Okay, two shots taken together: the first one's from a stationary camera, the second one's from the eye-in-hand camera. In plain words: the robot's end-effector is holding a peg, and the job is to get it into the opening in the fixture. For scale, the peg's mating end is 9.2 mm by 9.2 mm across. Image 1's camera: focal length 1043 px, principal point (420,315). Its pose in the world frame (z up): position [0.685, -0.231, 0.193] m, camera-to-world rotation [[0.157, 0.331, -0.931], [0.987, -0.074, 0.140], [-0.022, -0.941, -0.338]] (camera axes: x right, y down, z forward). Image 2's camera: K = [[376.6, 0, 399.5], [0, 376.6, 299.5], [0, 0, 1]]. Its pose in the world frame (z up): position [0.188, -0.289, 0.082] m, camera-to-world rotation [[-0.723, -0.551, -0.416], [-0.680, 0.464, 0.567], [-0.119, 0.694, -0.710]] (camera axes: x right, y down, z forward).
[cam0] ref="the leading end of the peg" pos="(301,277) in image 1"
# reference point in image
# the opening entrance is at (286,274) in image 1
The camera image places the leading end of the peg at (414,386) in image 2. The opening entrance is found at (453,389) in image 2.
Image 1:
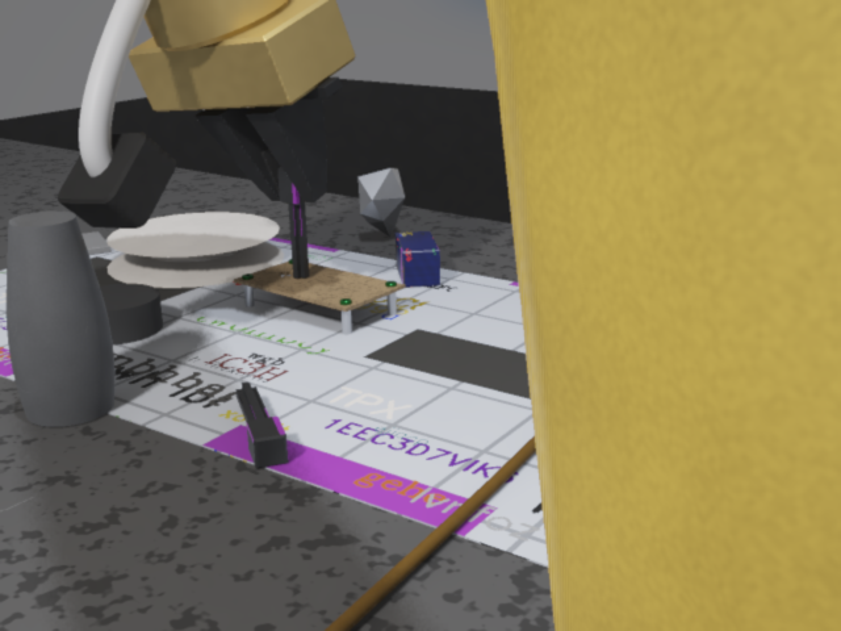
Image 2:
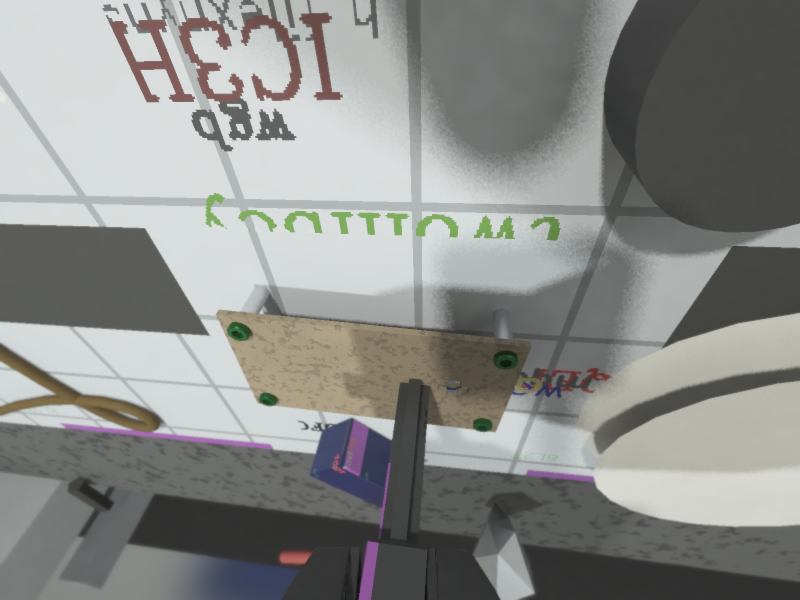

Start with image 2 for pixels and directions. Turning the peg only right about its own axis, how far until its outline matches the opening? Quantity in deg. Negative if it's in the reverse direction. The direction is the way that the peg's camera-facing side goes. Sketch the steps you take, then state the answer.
Across its leading end, its midline runs from (401,384) to (427,387)
Matched to the opening, that would run from (401,384) to (427,387)
So it's rolled about 0°
So: 0

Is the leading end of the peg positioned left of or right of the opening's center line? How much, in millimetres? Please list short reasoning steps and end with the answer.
Leading end at (414,386), opening at (453,389)
Gap along the axis ≈ 0.1 mm
Pushed straight in, it lands at (414,385)
Its miss has a component of 38.4 px left
Scale that way ≈ 3.25 px/mm
Offset = 38.4 / 3.25 = 11.8 mm
So: 11.8 mm left
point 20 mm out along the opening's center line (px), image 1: (283,240)
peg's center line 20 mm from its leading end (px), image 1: (299,242)
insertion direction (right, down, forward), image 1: [0.02, 0.94, 0.34]
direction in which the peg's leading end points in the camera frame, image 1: [0.02, 0.94, 0.34]
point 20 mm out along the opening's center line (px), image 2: (451,453)
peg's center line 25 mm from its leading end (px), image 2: (406,467)
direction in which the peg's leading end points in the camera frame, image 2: [0.12, -0.69, 0.71]
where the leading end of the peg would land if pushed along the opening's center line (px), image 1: (301,277)
